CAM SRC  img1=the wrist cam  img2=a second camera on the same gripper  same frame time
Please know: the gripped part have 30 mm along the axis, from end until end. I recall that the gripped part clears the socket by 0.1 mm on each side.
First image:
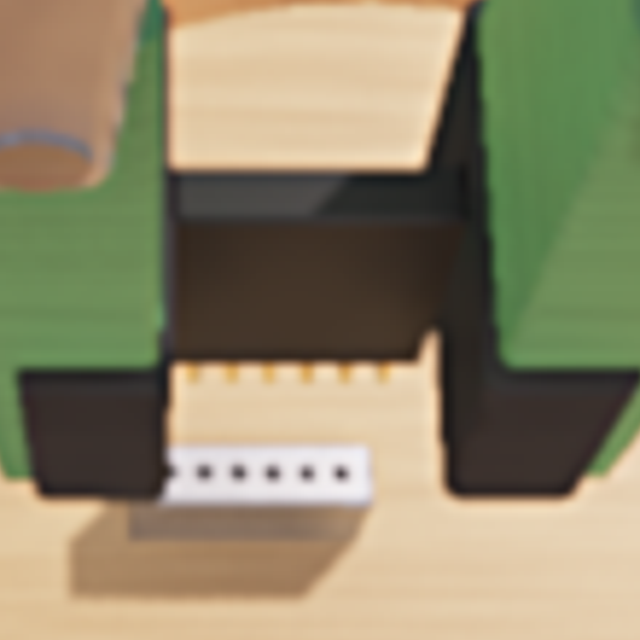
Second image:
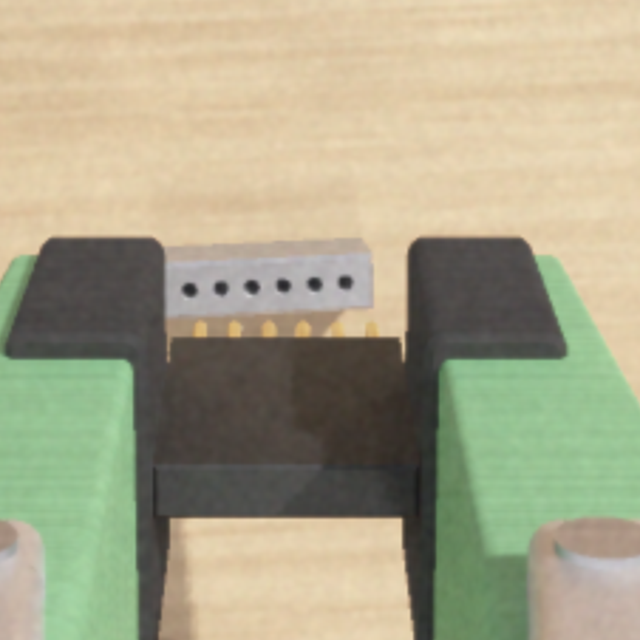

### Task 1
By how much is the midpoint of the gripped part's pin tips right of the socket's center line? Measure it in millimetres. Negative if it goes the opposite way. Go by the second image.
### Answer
0

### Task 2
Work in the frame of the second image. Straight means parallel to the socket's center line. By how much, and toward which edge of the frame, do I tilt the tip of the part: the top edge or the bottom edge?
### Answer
7° toward the bottom edge

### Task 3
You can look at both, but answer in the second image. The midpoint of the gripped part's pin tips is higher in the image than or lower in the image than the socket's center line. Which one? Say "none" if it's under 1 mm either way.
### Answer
none

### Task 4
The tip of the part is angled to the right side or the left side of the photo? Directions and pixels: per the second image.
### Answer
It is angled to the right side.

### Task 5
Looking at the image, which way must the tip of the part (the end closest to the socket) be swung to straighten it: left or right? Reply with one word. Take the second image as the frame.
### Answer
left
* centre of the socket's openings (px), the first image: (255, 472)
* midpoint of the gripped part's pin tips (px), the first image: (287, 377)
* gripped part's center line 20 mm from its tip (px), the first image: (306, 264)
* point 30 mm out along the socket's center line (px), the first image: (321, 276)
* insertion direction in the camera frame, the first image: [-0.08, 0.47, 0.88]
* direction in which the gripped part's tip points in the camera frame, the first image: [0.01, 0.37, 0.93]
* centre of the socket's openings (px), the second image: (268, 287)
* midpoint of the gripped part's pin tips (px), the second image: (286, 327)
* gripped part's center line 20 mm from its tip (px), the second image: (286, 428)
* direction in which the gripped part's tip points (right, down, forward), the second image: [0.00, -0.27, 0.96]
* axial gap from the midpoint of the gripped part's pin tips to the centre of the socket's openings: 16 mm
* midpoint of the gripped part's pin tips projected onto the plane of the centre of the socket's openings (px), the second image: (267, 286)
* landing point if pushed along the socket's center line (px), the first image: (255, 471)
